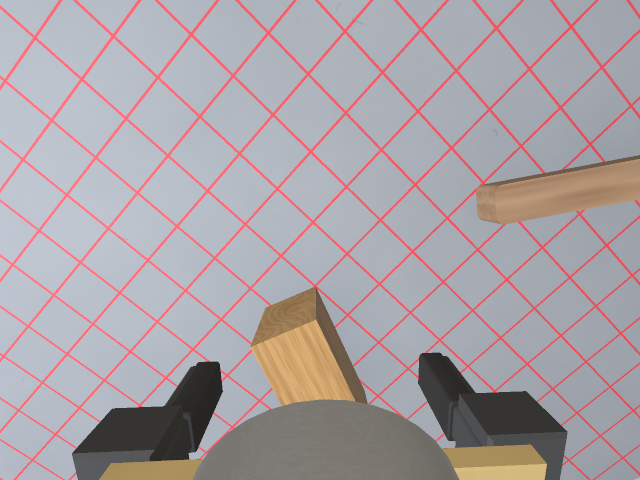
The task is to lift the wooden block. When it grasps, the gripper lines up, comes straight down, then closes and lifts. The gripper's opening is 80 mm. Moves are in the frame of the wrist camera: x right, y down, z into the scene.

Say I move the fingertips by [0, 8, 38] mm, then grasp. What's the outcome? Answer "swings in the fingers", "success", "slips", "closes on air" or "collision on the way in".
success

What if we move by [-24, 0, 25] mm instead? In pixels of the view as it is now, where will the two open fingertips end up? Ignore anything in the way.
[191, 351] and [353, 345]

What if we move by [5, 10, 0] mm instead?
[235, 402] and [431, 394]

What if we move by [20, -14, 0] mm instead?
[271, 341] and [467, 333]

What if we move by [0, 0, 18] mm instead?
[235, 358] and [404, 351]

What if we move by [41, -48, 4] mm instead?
[323, 256] and [511, 250]
